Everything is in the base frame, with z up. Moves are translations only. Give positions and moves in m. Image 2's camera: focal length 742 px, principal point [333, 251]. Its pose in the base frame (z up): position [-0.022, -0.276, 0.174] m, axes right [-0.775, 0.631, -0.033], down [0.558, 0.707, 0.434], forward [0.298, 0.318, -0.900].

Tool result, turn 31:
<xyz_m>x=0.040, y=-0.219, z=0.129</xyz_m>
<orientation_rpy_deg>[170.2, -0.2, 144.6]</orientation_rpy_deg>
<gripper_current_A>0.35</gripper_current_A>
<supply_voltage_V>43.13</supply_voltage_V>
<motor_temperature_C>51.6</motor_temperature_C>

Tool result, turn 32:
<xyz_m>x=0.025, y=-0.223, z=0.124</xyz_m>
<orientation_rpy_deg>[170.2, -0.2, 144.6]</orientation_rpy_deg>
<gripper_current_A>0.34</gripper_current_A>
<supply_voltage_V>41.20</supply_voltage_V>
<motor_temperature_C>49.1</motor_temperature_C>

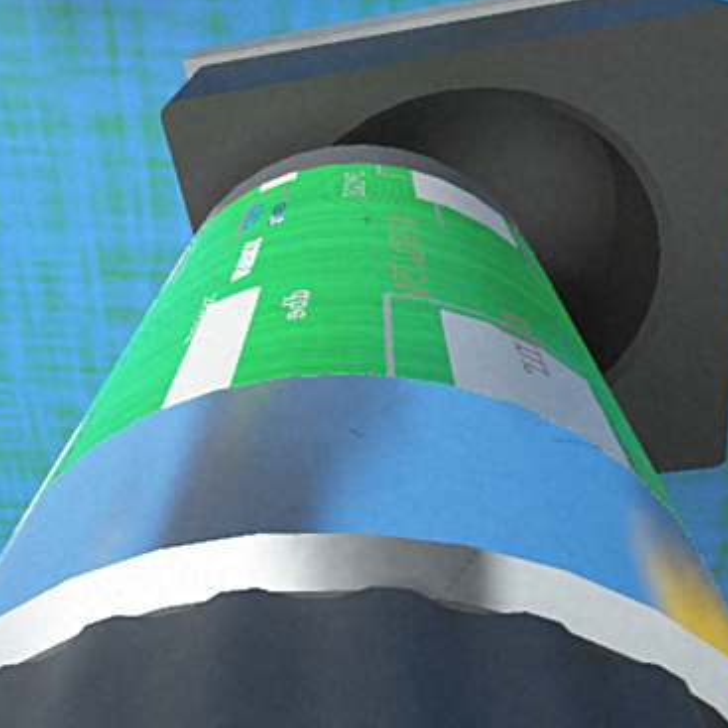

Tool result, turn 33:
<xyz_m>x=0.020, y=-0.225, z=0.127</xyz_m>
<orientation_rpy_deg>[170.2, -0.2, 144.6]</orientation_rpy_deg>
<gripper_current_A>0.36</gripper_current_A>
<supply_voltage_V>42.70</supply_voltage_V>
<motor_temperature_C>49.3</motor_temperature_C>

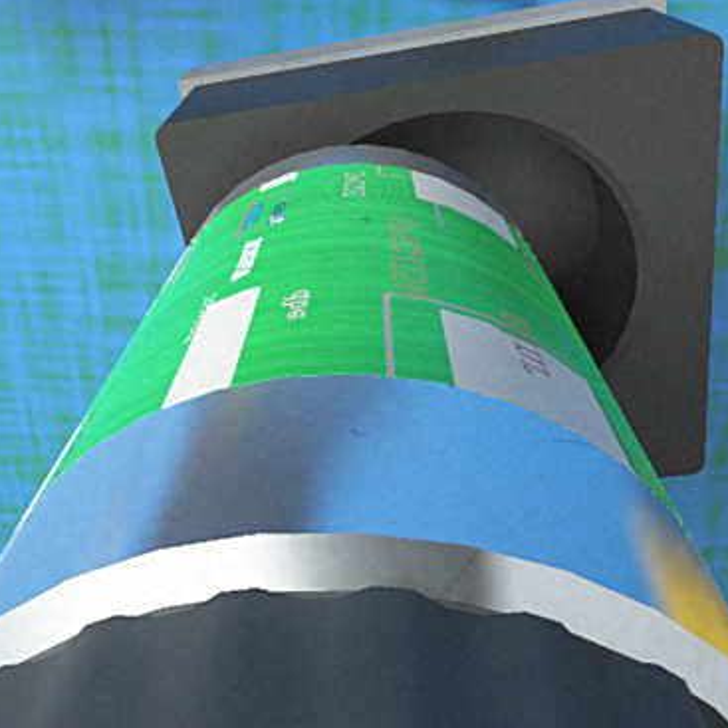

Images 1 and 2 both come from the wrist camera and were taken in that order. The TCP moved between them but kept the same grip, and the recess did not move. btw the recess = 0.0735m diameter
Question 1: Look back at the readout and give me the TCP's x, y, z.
x=0.020, y=-0.225, z=0.127

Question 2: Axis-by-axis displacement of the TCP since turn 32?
x=-0.005, y=-0.002, z=0.003

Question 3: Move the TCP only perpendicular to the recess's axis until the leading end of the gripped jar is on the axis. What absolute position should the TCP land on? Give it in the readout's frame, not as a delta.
x=0.007, y=-0.210, z=0.127
